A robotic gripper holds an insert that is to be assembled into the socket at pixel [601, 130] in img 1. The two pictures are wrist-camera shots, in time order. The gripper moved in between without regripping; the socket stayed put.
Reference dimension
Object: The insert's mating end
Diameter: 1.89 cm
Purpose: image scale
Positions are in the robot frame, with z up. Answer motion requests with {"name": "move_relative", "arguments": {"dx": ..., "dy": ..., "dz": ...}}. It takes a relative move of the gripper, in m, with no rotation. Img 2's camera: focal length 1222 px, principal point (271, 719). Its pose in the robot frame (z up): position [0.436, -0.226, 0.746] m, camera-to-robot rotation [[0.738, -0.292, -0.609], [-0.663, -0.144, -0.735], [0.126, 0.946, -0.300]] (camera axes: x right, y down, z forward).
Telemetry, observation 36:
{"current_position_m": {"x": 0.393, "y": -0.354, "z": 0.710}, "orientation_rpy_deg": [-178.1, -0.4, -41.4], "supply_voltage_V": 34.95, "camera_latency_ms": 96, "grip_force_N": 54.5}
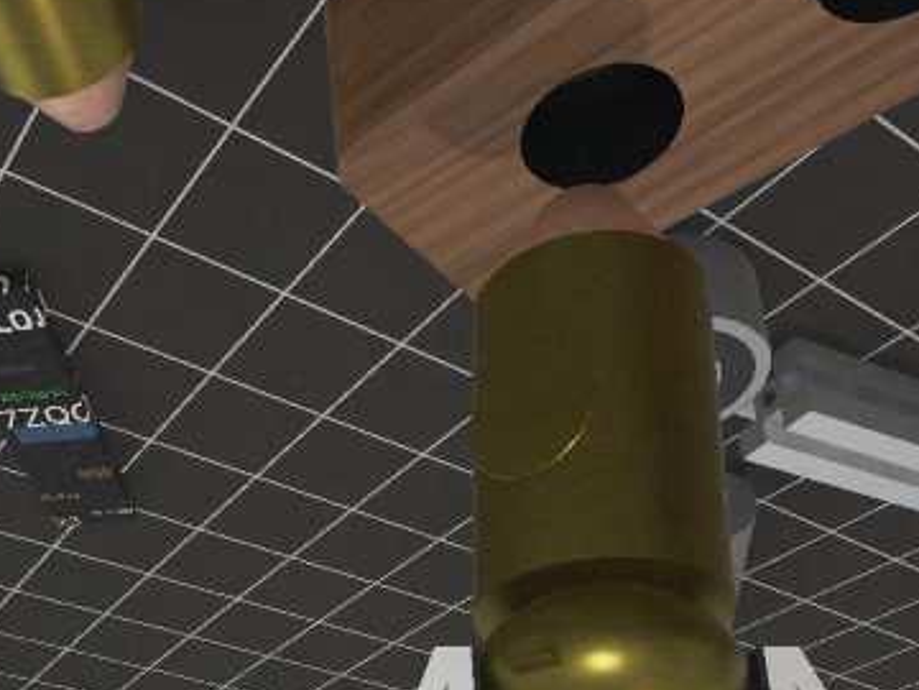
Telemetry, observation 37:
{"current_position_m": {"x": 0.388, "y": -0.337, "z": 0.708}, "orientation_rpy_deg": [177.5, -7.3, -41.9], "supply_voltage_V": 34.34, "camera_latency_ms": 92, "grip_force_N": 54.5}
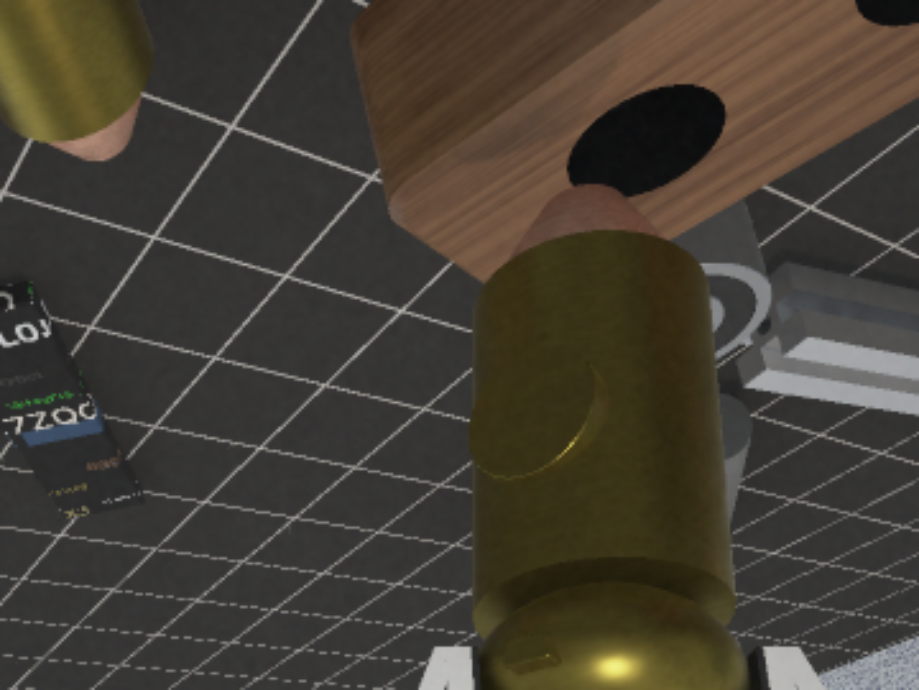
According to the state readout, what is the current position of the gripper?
{"x": 0.388, "y": -0.337, "z": 0.708}
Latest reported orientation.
[177.5, -7.3, -41.9]
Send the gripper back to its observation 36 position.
{"name": "move_relative", "arguments": {"dx": 0.005, "dy": -0.017, "dz": 0.002}}
